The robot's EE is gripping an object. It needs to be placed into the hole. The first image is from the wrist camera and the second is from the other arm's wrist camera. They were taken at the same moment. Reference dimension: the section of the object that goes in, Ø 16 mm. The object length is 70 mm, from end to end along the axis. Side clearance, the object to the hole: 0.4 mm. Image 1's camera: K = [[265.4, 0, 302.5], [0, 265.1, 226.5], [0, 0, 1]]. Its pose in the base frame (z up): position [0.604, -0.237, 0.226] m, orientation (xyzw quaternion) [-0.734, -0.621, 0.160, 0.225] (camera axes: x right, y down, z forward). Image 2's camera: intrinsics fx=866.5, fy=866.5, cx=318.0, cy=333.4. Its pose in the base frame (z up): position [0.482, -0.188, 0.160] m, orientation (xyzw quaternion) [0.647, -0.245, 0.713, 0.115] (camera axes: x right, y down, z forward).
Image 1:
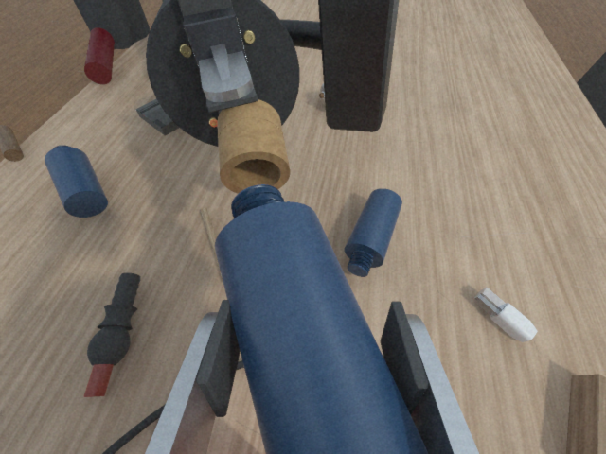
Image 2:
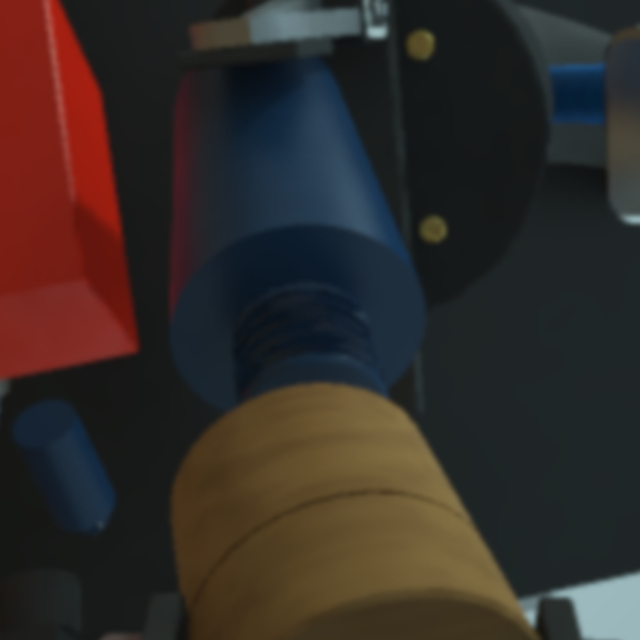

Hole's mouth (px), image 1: (256, 176)
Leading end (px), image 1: (256, 202)
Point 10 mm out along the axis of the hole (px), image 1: (259, 201)
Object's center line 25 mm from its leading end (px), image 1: (282, 274)
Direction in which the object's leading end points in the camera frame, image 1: [-0.35, -0.79, 0.50]
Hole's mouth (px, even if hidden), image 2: (304, 497)
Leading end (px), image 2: (315, 415)
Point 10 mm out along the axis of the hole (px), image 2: (282, 433)
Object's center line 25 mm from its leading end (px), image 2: (288, 273)
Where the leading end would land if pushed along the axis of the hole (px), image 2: (346, 492)
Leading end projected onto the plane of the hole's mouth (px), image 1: (252, 169)
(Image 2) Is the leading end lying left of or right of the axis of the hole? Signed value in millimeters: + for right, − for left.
3.7
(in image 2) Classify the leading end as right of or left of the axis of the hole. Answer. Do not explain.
Right
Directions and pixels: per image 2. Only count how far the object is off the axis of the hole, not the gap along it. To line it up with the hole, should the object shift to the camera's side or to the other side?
the camera's side
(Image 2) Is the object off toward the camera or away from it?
away
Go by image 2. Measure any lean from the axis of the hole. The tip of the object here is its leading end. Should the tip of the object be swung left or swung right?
It should be swung right.
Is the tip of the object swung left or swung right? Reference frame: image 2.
It's swung left.
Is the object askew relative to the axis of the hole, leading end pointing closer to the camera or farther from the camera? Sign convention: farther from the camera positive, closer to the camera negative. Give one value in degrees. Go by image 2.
9
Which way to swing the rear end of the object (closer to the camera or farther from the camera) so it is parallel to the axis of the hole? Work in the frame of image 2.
Farther
